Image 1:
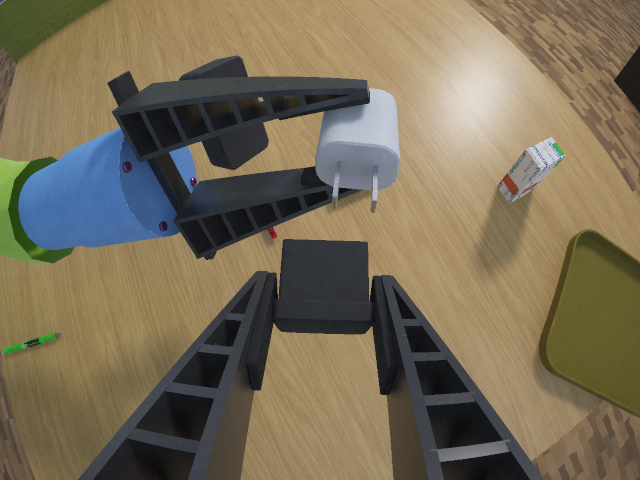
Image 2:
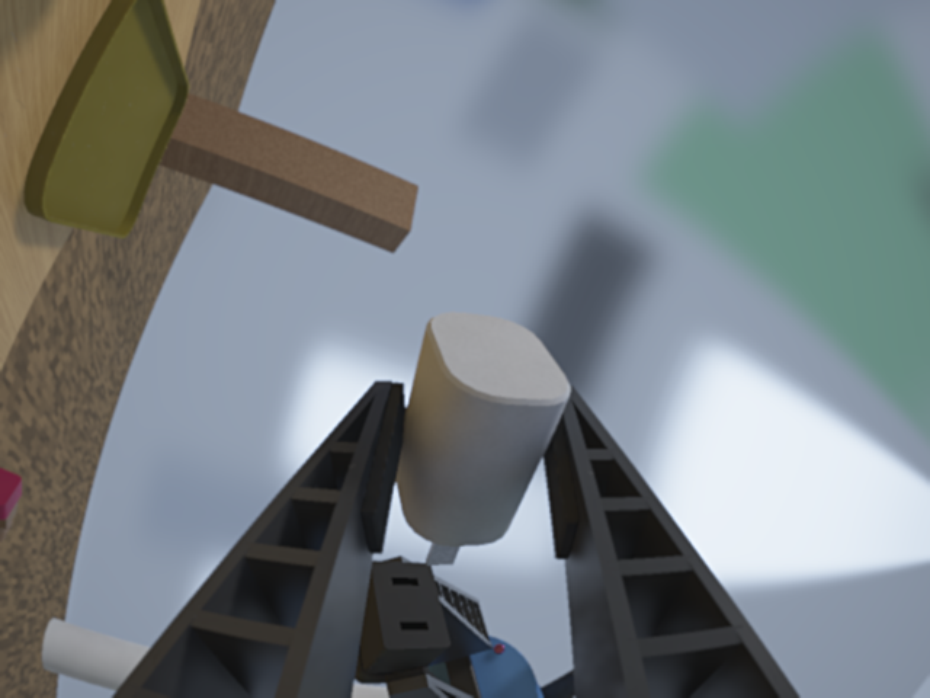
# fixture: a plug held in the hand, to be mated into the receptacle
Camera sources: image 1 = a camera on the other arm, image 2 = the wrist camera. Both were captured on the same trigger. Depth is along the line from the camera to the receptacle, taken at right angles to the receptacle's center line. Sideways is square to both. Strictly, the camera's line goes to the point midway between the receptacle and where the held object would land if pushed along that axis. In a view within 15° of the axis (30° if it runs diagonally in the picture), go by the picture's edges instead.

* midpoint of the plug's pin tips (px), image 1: [354, 205]
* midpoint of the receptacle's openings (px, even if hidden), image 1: [325, 251]
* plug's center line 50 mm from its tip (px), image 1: [360, 113]
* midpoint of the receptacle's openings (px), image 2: [409, 603]
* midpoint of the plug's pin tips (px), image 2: [433, 542]
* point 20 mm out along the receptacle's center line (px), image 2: [440, 563]
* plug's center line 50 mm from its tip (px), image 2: [492, 365]
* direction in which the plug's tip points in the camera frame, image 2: [-0.25, 0.85, 0.46]
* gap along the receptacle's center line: 15 mm
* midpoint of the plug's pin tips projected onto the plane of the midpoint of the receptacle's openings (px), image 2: [411, 573]
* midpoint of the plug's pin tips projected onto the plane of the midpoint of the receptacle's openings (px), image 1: [354, 249]

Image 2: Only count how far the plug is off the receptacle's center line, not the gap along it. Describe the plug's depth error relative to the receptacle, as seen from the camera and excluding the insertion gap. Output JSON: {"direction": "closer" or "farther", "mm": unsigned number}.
{"direction": "farther", "mm": 8}

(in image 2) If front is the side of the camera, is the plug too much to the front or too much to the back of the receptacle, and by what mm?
Too much to the back, 8 mm.

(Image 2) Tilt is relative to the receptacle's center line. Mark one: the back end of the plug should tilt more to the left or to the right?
right

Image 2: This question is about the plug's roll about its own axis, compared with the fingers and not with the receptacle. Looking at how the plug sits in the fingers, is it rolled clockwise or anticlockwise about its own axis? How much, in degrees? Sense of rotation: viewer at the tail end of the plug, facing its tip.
anticlockwise, 16°

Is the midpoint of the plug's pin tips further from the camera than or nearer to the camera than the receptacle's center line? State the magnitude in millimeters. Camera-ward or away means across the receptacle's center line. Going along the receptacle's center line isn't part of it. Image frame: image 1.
nearer, 2 mm

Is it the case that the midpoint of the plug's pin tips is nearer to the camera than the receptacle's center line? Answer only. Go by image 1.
yes
